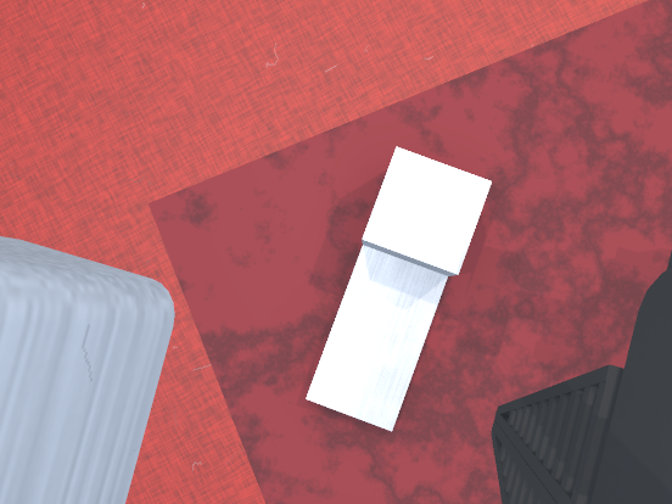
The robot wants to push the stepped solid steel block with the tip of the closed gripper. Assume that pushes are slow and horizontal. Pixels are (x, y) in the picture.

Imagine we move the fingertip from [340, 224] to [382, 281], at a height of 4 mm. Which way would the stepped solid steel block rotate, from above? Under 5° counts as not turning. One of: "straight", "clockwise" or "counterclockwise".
counterclockwise
